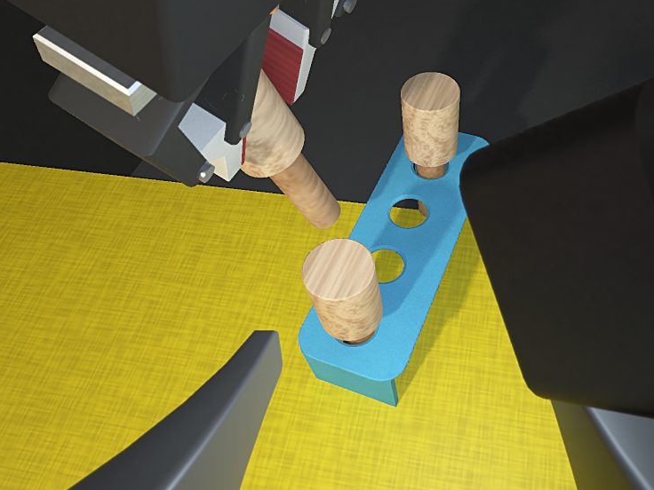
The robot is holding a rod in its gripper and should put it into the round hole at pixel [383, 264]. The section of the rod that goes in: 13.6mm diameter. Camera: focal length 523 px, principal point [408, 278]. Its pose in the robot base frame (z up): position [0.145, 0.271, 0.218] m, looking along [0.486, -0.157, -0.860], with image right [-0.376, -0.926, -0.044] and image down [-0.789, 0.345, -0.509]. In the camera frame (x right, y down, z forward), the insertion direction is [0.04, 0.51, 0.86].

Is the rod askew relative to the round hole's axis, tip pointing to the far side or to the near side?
far side
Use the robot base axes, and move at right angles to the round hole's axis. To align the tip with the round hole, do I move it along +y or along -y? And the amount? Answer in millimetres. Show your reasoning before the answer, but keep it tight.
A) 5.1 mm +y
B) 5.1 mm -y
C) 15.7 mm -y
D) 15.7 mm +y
Move right ≈ 18.4 mm, along [-0.15, -0.99, 0.00]
Move to the far side ≈ -16.5 mm, along [0.99, -0.15, 0.00]
y: 18.4 × -0.99 + -16.5 × -0.15 = -15.7 mm
Answer: C
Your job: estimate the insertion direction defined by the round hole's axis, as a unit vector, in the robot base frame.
[0.00, 0.00, -1.00]
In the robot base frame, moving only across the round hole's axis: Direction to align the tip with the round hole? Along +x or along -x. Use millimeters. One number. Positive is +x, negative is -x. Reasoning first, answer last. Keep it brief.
Move right ≈ 18.4 mm, along [-0.15, -0.99, 0.00]
Move to the far side ≈ -16.5 mm, along [0.99, -0.15, 0.00]
x: 18.4 × -0.15 + -16.5 × 0.99 = -19.1 mm
Answer: -19.1
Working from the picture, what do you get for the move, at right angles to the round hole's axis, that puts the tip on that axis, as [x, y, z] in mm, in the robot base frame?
[-19.1, -15.7, 0.0]
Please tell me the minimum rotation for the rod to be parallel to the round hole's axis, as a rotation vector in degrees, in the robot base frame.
[14, 1, 0]
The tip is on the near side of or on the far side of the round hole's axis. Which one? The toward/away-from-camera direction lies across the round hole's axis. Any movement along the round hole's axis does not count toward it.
far side
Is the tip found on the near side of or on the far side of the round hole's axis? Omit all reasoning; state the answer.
far side
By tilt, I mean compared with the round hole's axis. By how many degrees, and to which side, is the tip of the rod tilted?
14° to the right
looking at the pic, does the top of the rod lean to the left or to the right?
left
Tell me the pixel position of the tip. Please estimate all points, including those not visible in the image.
[325, 214]
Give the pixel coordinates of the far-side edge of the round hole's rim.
[379, 247]
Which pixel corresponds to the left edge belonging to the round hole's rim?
[363, 268]
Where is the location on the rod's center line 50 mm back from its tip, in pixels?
[262, 135]
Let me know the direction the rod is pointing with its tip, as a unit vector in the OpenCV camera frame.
[0.26, 0.39, 0.88]
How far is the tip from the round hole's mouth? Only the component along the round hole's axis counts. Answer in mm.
19.2 mm
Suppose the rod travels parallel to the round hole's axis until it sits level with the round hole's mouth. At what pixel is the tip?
[334, 242]
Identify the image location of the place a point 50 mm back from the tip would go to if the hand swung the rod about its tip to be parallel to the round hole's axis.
[297, 117]
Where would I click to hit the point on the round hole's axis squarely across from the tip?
[379, 237]
